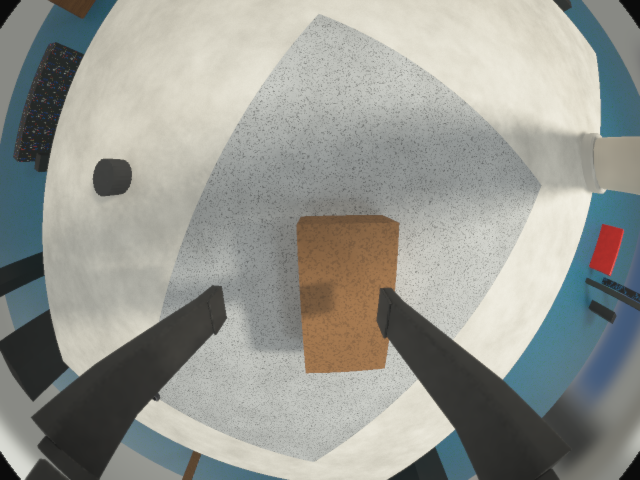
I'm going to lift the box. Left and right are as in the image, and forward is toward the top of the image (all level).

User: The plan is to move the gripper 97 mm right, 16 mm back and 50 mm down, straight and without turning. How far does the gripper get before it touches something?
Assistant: About 52 mm
